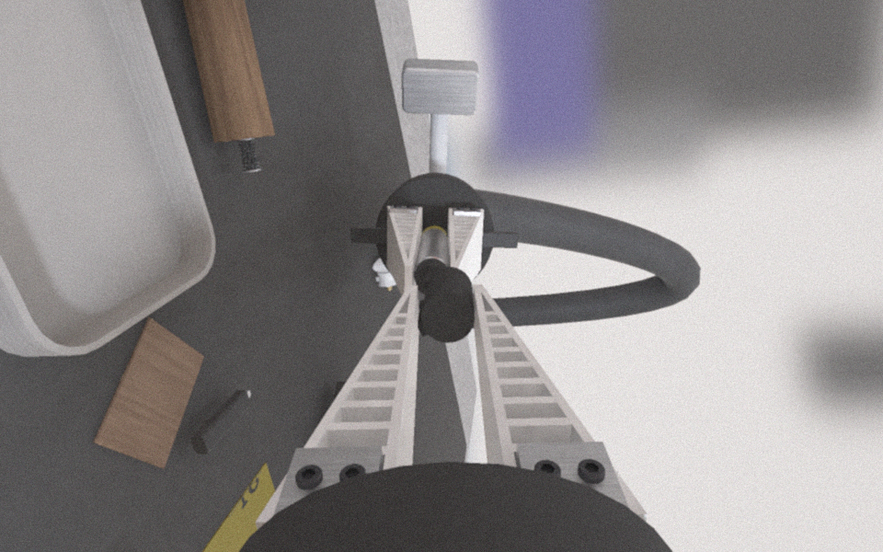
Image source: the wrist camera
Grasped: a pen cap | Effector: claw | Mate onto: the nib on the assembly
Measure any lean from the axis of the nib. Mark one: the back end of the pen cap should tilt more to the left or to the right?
right

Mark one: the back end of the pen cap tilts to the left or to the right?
left

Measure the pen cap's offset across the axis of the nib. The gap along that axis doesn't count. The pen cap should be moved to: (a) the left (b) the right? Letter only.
a

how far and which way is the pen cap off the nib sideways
8.0 mm right

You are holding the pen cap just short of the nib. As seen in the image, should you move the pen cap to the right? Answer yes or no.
No

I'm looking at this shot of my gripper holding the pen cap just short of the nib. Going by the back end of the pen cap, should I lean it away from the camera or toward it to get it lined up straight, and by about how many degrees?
Toward the camera, 2°
